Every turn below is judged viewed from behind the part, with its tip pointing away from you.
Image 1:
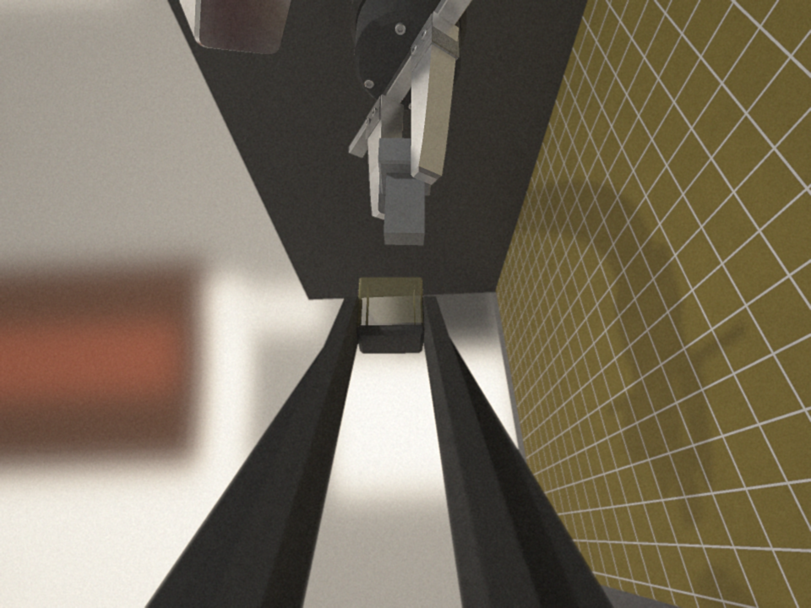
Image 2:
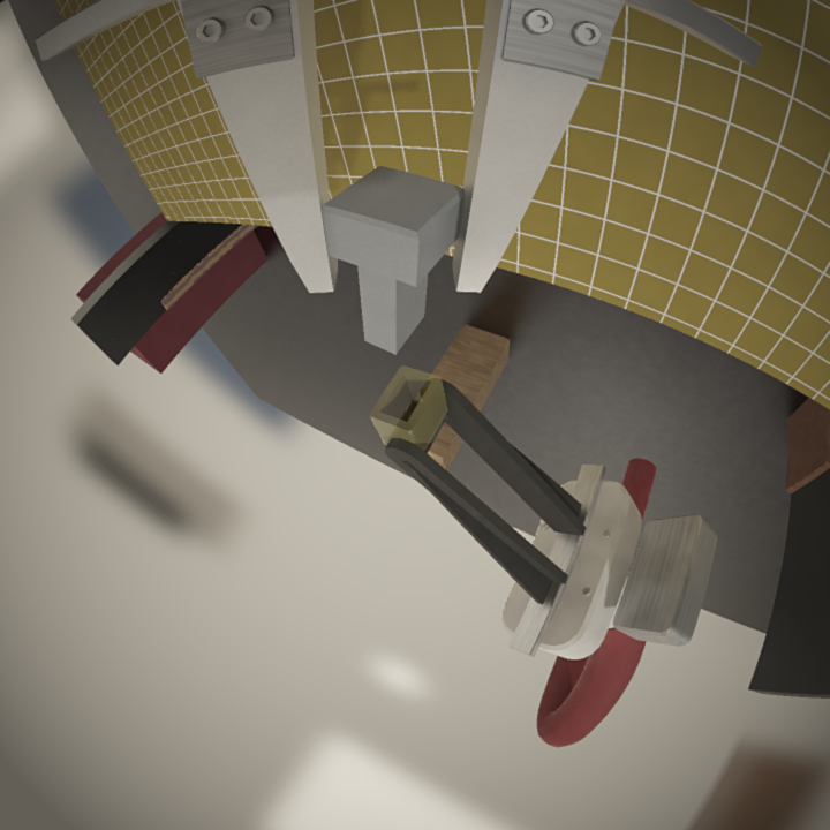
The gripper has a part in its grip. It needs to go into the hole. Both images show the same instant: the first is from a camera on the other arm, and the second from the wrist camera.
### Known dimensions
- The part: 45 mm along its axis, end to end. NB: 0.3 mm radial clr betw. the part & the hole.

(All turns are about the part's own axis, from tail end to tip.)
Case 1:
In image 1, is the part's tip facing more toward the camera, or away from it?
Toward
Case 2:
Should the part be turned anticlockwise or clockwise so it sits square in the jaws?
Anticlockwise
